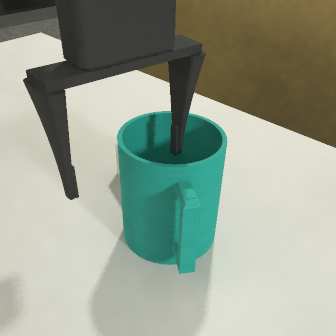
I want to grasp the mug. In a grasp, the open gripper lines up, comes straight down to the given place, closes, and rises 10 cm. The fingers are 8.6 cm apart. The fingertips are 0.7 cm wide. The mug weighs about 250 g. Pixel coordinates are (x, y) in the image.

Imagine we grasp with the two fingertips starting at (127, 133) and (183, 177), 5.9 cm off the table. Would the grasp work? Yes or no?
Yes
